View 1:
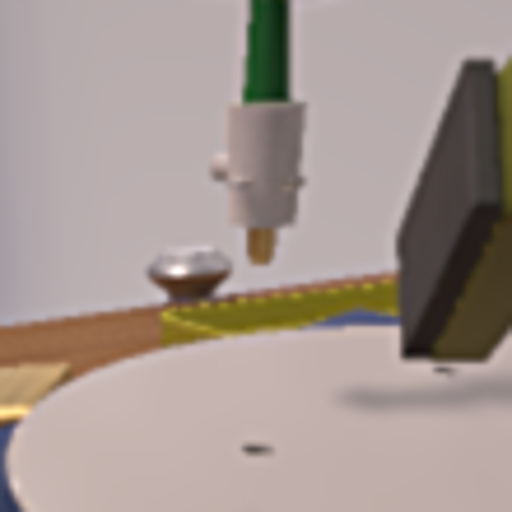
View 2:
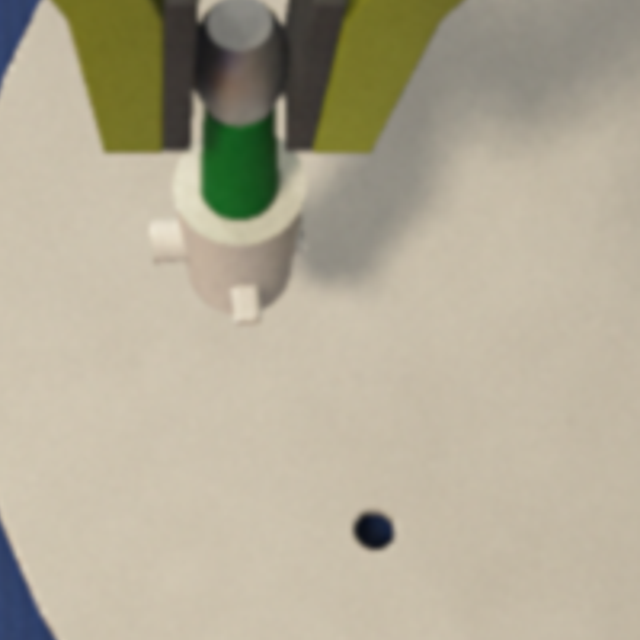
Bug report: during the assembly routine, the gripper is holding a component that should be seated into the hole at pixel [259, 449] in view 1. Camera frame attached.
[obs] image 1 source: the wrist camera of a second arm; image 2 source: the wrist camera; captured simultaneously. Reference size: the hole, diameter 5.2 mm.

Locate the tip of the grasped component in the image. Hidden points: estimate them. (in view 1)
(260, 263)

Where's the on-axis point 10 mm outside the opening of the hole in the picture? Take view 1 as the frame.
(264, 388)

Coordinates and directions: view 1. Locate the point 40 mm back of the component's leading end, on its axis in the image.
(269, 8)

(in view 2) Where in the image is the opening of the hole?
(375, 529)

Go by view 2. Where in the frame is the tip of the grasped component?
(239, 292)

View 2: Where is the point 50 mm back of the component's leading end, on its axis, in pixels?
(239, 47)

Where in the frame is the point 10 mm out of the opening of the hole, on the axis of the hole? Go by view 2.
(386, 506)

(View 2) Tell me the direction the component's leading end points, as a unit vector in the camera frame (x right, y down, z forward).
[0.05, 0.30, 0.95]

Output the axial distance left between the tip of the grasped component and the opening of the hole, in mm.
24.0 mm

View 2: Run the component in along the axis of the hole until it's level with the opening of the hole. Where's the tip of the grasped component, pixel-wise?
(229, 370)

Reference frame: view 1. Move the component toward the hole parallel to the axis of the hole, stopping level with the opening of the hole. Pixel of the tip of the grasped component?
(249, 402)

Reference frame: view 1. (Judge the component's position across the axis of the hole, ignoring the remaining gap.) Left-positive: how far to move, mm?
-2.3 mm

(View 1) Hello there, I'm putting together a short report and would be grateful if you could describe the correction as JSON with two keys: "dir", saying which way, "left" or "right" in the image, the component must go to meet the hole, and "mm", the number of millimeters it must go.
{"dir": "right", "mm": 2.3}

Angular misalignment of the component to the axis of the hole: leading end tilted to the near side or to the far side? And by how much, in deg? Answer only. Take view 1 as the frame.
Near side, 2 degrees

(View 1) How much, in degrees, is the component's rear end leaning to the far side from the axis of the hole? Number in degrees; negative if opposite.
2

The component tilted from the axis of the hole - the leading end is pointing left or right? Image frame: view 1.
Right

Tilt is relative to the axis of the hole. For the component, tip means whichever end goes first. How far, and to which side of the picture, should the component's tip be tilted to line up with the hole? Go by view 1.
2° to the left

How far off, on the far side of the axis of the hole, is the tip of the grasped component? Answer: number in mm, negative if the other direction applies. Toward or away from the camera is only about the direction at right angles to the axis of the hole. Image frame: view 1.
27.4

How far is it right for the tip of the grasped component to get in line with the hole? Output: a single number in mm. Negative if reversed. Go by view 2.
22.7

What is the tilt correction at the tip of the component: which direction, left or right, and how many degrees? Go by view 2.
Left, 3°
